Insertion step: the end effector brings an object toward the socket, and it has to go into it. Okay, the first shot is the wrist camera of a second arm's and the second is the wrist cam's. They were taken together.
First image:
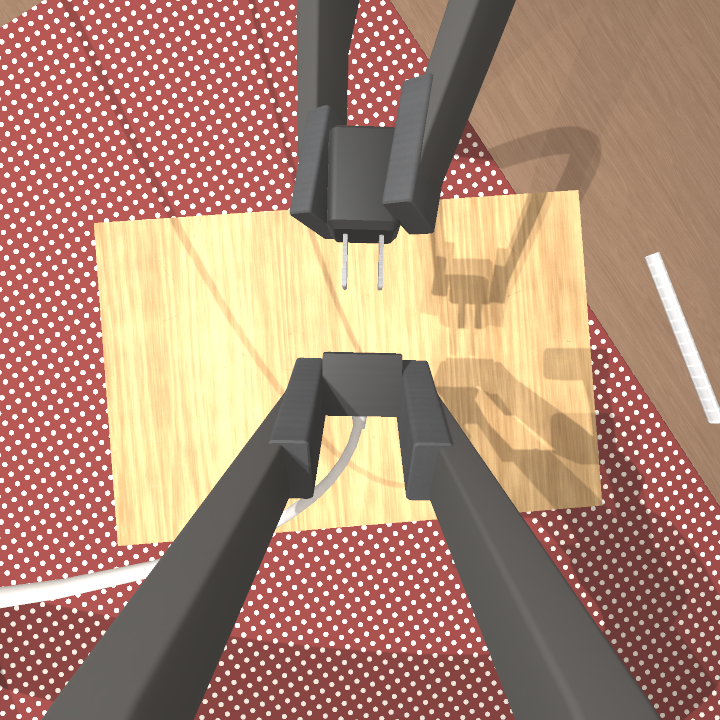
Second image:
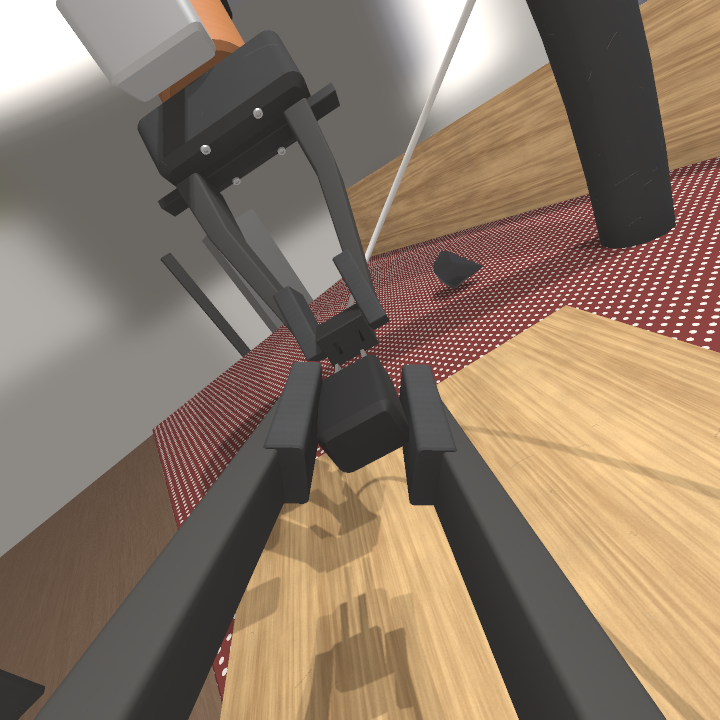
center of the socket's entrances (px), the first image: [360, 352]
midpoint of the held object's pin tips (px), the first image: [362, 288]
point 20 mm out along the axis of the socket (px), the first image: [362, 296]
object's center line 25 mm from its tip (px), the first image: [363, 218]
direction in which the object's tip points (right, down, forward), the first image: [-0.02, 1.00, 0.00]
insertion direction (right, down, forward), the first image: [-0.02, 1.00, 0.00]
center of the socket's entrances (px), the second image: [349, 342]
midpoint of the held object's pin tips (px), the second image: [352, 362]
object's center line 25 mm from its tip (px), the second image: [357, 392]
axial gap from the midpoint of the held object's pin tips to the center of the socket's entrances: 22.7 mm
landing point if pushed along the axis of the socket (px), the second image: [349, 342]
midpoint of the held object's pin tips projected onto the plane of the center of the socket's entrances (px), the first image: [360, 352]
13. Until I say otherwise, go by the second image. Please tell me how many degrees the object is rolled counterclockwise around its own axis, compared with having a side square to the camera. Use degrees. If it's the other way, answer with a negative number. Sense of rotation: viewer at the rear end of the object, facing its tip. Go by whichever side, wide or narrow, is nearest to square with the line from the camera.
21.8
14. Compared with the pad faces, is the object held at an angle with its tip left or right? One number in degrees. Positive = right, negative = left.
-6.2
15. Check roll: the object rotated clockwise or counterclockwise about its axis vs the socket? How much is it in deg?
0.0°
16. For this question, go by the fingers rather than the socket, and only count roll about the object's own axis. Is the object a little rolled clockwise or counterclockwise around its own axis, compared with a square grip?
counterclockwise
